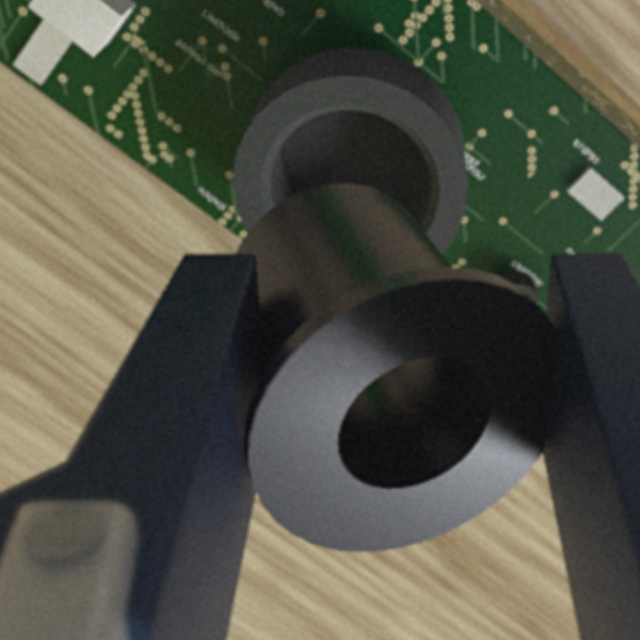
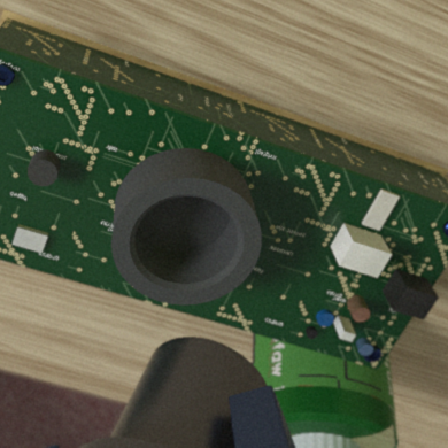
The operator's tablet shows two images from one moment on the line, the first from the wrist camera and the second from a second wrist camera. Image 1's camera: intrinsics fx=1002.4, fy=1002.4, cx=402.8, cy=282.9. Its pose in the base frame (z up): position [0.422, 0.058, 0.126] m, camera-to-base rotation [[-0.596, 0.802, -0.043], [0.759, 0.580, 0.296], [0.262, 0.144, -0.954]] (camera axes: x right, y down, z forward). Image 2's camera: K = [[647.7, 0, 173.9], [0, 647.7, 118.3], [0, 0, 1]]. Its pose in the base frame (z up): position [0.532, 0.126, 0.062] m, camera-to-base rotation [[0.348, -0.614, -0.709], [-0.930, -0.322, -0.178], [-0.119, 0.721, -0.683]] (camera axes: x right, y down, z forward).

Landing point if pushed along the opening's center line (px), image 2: (193, 262)
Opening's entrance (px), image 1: (350, 190)
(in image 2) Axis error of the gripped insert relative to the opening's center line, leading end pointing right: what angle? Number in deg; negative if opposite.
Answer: 22
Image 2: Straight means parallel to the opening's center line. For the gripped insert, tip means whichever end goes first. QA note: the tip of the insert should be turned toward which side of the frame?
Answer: Left
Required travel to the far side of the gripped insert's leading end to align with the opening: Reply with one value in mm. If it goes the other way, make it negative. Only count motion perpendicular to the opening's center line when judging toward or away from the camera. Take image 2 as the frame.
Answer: -5
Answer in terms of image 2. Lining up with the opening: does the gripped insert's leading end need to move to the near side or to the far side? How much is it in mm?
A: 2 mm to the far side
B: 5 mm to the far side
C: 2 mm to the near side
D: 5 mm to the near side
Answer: D
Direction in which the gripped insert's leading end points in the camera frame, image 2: [0.34, -0.41, 0.85]
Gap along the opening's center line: 38 mm
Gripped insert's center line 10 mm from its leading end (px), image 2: (190, 432)
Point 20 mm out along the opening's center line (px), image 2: (192, 300)
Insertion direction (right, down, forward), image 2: [-0.04, -0.39, 0.92]
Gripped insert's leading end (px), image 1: (329, 276)
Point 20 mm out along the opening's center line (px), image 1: (341, 250)
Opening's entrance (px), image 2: (186, 244)
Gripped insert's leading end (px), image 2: (207, 386)
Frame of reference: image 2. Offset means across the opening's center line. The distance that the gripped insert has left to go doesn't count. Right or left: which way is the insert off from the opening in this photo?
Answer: It's off to the right.
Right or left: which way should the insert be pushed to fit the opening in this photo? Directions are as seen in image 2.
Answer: It should be pushed to the left.
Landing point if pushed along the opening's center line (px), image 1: (349, 157)
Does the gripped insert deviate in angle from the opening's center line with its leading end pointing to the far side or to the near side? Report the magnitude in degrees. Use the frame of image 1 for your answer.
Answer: 1 degree to the near side
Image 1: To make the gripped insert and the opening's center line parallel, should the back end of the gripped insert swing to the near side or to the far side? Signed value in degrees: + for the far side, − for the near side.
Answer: -1
